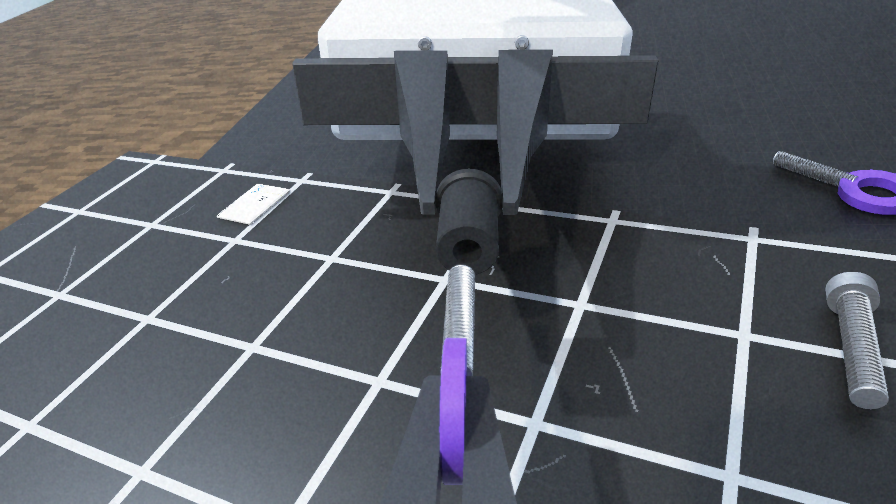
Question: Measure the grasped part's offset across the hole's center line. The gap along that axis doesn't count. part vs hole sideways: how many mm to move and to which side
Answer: 1.0 mm, right

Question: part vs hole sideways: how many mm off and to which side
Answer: 1.0 mm, left

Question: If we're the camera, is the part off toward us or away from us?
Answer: toward us

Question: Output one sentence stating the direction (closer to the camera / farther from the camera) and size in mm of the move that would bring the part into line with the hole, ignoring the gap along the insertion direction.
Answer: Move it 0.7 mm farther from the camera.
